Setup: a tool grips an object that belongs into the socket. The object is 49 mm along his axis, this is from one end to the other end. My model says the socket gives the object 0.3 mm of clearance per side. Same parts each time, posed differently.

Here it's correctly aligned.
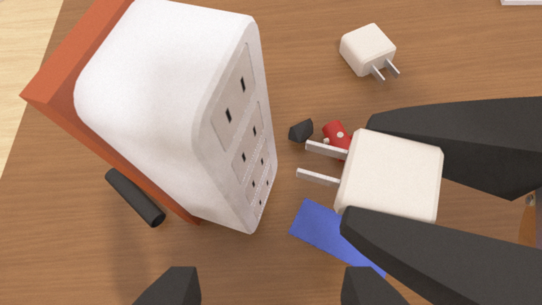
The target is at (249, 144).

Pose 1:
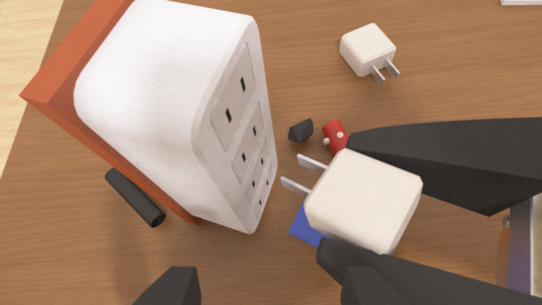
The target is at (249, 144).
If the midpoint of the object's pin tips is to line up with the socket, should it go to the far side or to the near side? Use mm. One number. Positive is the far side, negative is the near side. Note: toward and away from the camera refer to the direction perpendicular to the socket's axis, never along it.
-9
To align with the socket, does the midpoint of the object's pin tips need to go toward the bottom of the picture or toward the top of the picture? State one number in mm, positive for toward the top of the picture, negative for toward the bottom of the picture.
6
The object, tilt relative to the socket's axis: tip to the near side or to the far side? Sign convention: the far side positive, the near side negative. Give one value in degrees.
20

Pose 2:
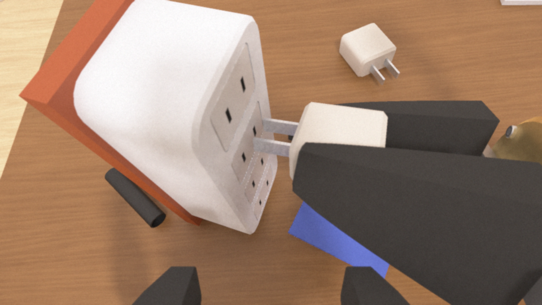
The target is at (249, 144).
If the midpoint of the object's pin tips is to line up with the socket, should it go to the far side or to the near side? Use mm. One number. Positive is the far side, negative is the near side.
-2
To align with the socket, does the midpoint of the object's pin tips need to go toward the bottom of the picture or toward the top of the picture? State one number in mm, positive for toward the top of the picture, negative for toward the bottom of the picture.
-5
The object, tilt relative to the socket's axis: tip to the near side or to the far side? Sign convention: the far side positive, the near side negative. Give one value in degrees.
3

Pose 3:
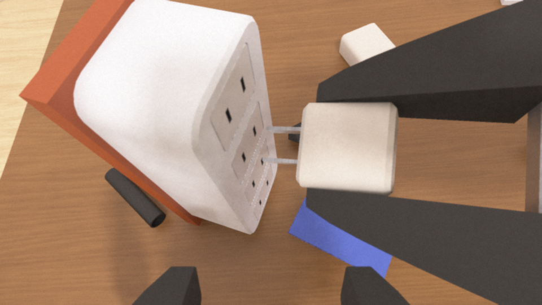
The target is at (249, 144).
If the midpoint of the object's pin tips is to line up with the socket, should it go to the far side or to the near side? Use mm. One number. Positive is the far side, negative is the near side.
-1
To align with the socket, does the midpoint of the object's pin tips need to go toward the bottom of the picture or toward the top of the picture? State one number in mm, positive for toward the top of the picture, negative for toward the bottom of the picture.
-2
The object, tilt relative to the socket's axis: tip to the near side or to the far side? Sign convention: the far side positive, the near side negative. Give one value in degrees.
13

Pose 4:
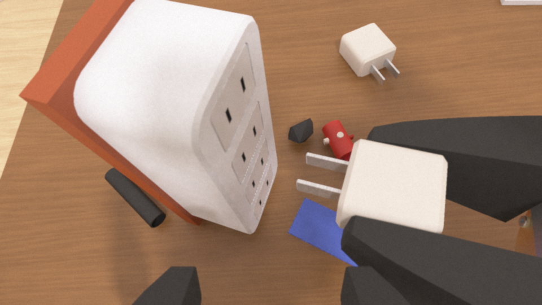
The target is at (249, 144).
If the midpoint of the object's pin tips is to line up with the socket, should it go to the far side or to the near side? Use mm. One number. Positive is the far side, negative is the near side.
1
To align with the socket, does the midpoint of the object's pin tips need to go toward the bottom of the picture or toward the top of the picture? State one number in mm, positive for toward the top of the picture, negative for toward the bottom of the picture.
5
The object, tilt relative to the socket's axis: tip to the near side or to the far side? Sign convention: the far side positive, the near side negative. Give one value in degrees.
5

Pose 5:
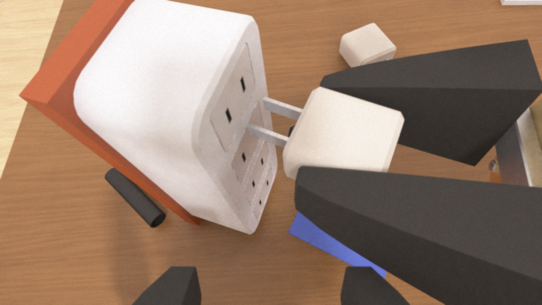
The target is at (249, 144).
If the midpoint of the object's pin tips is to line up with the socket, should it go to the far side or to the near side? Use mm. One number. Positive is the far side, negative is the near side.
11
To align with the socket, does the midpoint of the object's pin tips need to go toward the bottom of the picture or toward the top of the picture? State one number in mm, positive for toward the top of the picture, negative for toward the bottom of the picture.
-12
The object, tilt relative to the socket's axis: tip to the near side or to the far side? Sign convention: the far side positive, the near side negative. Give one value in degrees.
3

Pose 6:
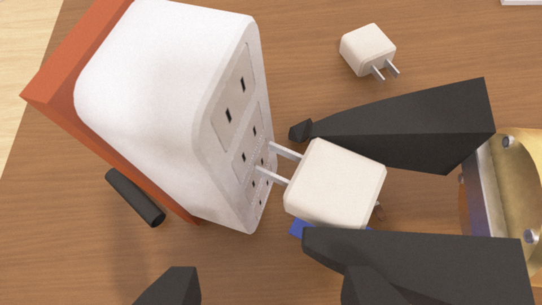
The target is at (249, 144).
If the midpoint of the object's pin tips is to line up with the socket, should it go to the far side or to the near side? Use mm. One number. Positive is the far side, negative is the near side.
-8
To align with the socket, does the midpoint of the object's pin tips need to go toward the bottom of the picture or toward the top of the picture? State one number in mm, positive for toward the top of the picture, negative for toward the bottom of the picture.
4
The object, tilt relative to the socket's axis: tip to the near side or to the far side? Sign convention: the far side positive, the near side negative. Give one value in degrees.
2

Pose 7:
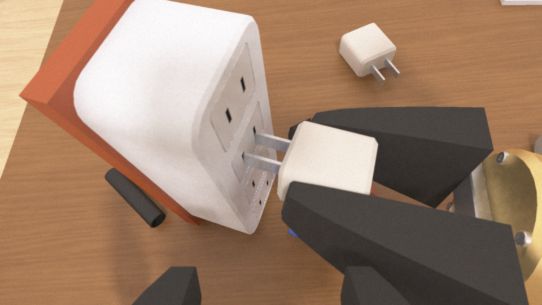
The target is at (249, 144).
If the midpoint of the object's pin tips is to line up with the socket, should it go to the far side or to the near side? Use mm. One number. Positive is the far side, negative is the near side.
-1
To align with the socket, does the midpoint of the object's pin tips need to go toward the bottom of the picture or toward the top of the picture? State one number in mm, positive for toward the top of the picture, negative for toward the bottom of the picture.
1
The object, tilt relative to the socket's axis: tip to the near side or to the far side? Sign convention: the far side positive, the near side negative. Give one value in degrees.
0
